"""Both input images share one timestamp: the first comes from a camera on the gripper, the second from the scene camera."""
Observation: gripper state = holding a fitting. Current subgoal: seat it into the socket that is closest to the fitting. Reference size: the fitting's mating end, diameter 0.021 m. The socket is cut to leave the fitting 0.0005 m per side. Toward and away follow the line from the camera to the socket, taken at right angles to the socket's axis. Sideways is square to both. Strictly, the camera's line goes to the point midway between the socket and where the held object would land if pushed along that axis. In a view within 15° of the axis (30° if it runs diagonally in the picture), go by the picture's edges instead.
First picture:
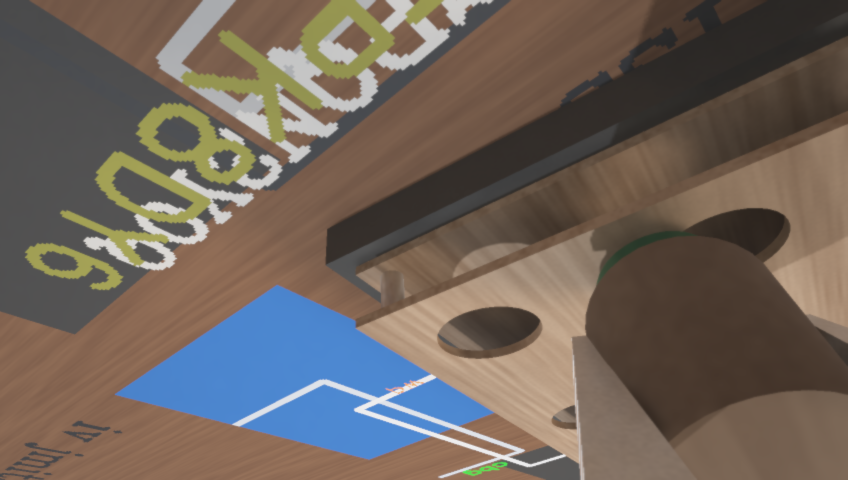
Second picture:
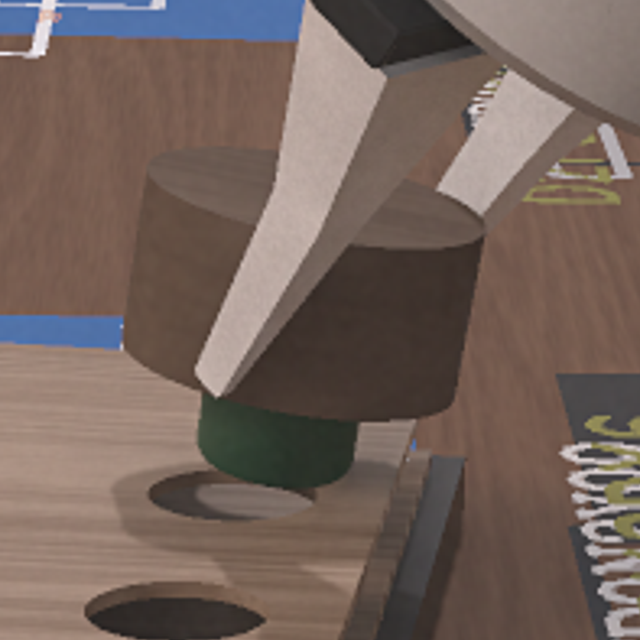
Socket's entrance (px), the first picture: (721, 249)
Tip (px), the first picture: (652, 274)
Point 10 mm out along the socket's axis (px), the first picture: (746, 298)
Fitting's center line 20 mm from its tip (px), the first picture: (706, 367)
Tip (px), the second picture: (273, 455)
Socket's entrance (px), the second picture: (232, 494)
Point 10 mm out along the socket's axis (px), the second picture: (234, 420)
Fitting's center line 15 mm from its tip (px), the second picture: (290, 352)
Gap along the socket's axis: 2.0 mm
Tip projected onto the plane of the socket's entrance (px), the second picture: (273, 469)
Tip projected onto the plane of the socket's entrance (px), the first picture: (649, 265)

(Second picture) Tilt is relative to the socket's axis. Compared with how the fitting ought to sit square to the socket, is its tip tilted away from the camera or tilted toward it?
Away from the camera

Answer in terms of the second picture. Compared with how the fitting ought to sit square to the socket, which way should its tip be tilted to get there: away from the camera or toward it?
Toward it

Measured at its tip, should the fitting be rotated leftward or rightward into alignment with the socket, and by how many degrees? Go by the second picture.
Rightward, 7.6°

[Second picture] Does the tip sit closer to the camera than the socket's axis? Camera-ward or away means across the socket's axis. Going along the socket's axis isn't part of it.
No

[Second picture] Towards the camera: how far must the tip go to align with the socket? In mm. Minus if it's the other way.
11.2

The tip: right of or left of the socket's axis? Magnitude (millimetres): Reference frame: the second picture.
5.2 mm right
